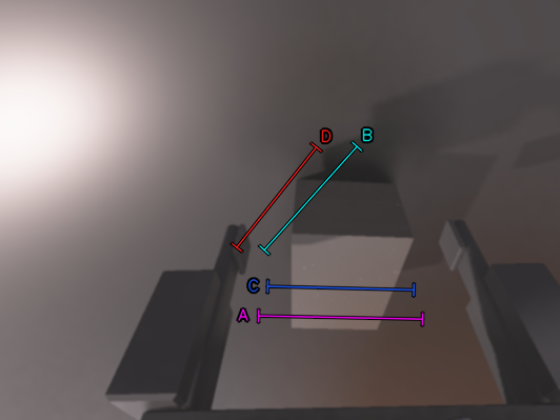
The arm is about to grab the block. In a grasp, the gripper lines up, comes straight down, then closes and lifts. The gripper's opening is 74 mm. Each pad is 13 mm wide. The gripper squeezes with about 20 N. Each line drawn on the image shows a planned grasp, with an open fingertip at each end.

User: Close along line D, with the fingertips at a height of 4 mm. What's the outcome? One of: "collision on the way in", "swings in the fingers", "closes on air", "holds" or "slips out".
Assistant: slips out
